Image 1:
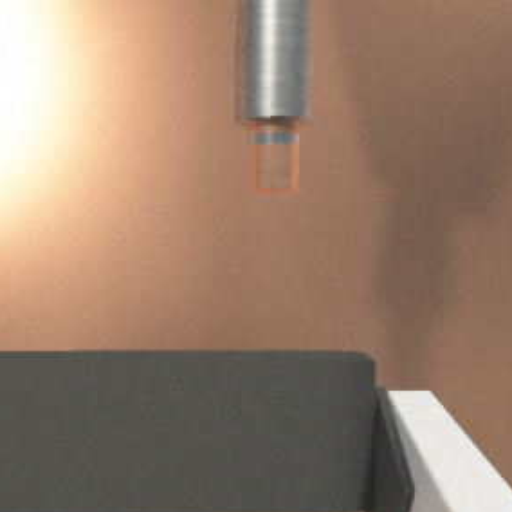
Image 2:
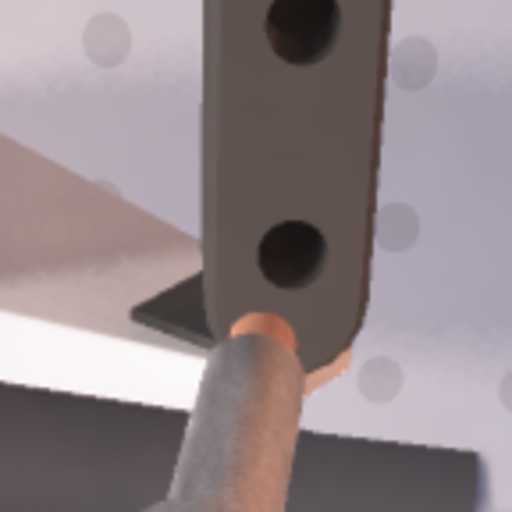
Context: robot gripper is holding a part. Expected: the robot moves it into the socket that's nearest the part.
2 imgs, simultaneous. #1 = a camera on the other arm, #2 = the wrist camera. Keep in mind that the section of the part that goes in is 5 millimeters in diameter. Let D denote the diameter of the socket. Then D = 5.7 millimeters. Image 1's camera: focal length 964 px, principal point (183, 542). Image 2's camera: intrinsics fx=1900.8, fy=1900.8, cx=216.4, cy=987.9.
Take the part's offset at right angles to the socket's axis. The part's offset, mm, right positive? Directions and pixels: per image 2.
-3 mm

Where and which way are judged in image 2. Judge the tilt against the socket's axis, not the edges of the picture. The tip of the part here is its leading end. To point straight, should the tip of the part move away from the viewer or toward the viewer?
toward

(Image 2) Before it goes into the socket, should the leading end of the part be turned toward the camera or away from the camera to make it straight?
toward

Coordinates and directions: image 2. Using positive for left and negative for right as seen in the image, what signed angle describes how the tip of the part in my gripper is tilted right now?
-8°

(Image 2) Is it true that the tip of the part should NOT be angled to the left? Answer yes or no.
no

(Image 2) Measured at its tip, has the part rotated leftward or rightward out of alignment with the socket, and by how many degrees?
Rightward, 8°

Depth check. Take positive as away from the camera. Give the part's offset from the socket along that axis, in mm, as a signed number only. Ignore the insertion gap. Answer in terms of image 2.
-1
